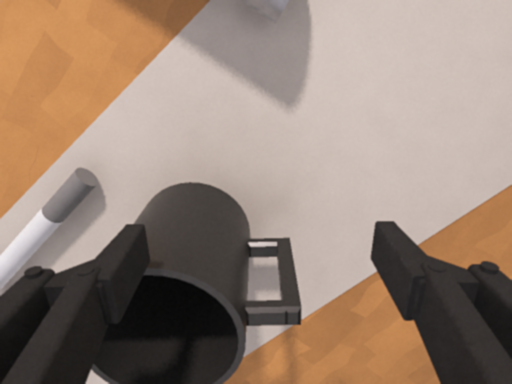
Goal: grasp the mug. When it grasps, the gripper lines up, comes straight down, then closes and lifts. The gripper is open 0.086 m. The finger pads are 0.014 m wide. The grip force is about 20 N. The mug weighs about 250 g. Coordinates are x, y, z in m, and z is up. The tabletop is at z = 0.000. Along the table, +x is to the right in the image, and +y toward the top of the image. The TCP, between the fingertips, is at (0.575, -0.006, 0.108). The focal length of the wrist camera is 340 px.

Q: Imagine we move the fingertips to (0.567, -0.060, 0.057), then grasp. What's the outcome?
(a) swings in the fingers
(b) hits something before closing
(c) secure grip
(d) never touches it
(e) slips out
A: c
